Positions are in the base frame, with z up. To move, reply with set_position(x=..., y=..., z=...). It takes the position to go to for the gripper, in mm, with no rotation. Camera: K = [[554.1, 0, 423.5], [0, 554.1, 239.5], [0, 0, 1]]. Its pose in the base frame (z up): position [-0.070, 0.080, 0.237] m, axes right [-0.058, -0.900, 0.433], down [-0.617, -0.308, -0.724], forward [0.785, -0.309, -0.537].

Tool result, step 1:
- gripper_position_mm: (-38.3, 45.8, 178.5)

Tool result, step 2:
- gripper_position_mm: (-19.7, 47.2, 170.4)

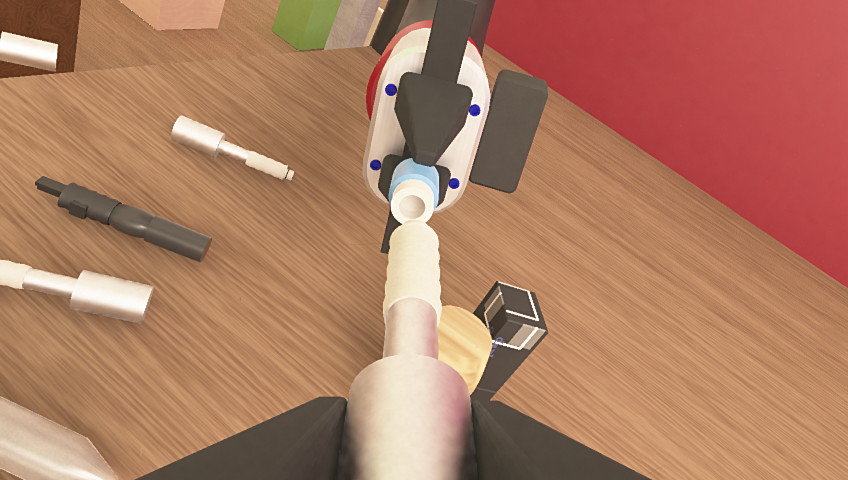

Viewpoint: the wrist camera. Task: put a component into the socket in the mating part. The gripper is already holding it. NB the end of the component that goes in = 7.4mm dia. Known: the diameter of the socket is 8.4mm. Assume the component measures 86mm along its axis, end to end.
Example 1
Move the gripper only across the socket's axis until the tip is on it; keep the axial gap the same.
set_position(x=-21.6, y=44.7, z=157.7)

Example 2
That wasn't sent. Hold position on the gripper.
set_position(x=-19.7, y=47.2, z=170.4)
